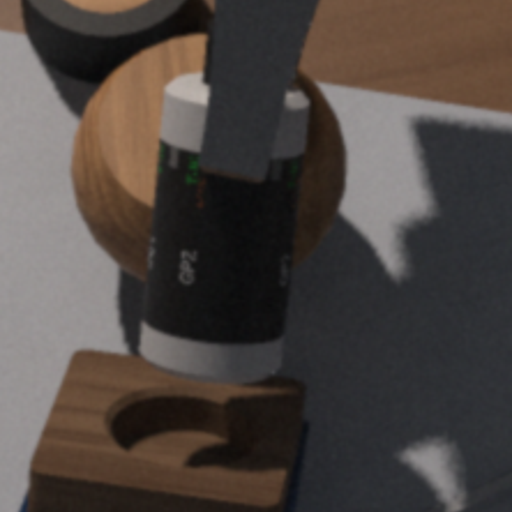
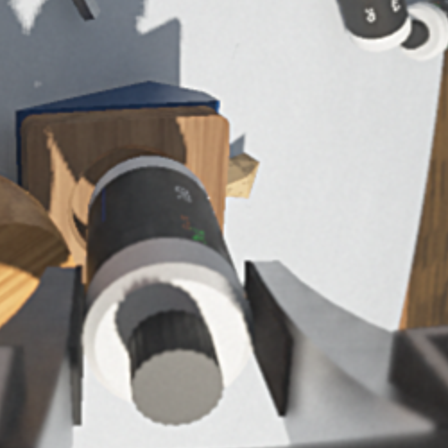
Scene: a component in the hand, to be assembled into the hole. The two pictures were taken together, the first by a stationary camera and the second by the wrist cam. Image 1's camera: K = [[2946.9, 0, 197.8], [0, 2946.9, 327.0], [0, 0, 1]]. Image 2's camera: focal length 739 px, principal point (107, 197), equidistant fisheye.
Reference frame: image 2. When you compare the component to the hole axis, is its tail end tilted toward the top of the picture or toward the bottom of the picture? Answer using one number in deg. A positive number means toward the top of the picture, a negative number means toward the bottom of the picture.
-1

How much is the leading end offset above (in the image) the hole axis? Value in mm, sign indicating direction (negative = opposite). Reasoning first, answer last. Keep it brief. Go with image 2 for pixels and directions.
Leading end at (148, 212), hole at (130, 206)
Gap along the axis ≈ 14.7 mm
Pushed straight in, it lands at (131, 191)
Its miss has a component of 15.3 px toward the top of the picture
Scale that way ≈ 3.71 px/mm
Offset = 15.3 / 3.71 = 4.1 mm
Answer: +4.1

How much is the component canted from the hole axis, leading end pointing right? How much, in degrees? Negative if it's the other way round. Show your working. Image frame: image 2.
Leading end at (148, 212)
50 mm back along its center line: (167, 322)
If it were straight, that would be at (232, 314)
The difference has a component of 63.6 px left
At about 5.42 px/mm, that's 63.6 / 5.42 = 11.7 mm
Its tail end leans asin(11.7 / 50) = 14° that way, so its leading end points right
Answer: +14
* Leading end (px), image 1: (209, 366)
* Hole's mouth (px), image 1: (183, 425)
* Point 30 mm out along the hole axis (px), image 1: (195, 296)
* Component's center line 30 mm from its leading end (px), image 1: (224, 221)
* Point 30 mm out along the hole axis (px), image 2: (168, 255)
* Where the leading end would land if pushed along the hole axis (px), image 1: (203, 428)

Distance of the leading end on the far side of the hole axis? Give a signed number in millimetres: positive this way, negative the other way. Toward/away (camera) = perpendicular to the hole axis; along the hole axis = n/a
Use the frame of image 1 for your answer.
-0.5
